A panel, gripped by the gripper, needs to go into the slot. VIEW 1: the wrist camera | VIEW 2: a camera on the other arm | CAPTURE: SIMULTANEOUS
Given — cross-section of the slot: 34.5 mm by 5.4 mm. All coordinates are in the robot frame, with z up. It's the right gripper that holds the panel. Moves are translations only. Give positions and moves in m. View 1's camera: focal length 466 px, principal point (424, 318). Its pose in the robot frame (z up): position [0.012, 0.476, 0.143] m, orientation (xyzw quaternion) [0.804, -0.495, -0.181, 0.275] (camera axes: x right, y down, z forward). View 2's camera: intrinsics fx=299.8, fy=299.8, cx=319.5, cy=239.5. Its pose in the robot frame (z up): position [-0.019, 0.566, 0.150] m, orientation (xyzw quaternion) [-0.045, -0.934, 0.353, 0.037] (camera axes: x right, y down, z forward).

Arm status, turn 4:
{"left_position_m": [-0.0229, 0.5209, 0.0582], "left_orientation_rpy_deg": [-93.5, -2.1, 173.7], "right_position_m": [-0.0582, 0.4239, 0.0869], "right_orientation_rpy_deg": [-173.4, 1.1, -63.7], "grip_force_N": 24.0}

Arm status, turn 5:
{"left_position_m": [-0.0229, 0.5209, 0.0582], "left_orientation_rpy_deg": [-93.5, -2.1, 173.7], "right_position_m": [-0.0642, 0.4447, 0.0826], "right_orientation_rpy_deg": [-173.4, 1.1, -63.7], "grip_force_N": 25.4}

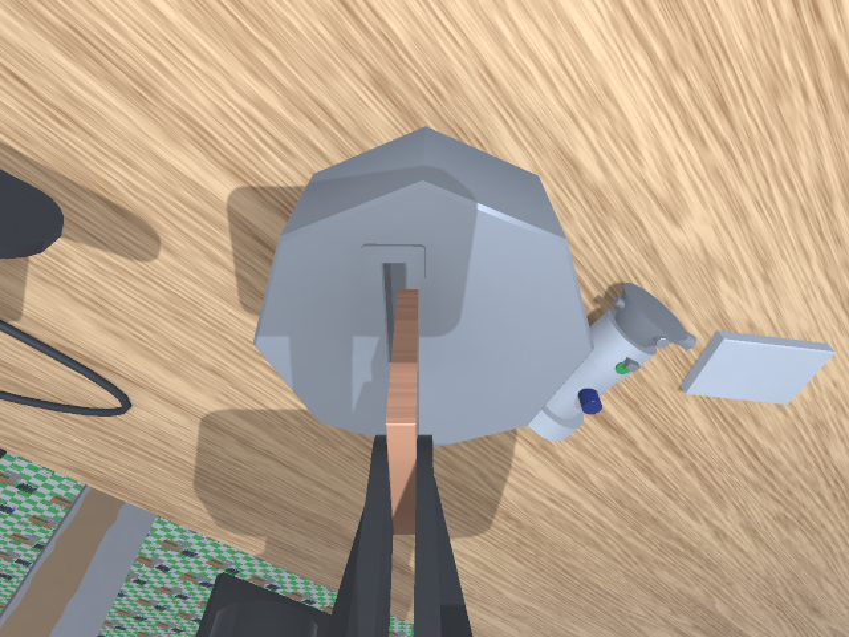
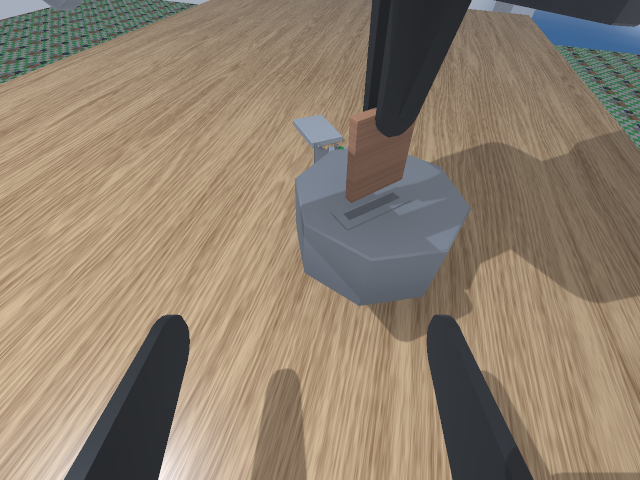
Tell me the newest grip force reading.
25.4 N

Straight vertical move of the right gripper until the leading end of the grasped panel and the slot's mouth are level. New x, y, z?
[-0.0642, 0.4447, 0.0754]
